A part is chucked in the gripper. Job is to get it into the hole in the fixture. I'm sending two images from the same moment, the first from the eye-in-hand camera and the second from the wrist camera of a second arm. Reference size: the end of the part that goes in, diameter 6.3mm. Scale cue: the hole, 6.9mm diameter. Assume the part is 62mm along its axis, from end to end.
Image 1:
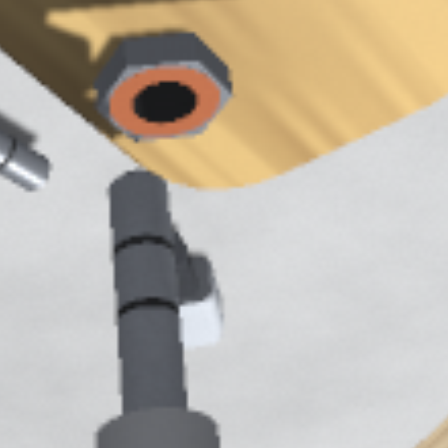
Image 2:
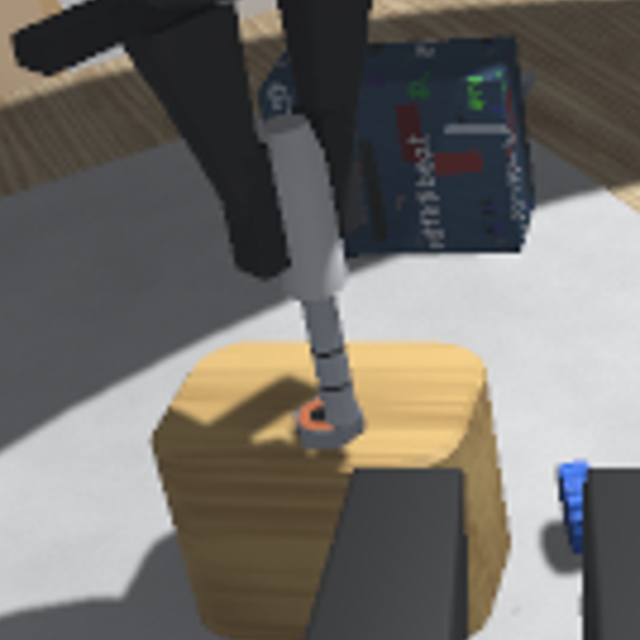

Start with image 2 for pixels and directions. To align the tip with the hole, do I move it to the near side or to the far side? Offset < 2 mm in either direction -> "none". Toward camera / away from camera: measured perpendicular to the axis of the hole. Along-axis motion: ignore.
far side
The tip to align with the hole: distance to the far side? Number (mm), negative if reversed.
9.3
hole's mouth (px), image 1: (164, 102)
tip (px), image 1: (137, 181)
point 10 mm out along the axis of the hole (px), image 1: (173, 180)
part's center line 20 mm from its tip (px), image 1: (150, 343)
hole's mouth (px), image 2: (327, 413)
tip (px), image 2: (343, 422)
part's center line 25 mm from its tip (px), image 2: (320, 308)
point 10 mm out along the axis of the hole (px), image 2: (318, 369)
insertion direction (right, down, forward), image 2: [0.11, 0.85, 0.52]
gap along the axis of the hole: 3.4 mm
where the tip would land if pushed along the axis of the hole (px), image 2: (346, 437)
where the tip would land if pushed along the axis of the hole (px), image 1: (135, 156)
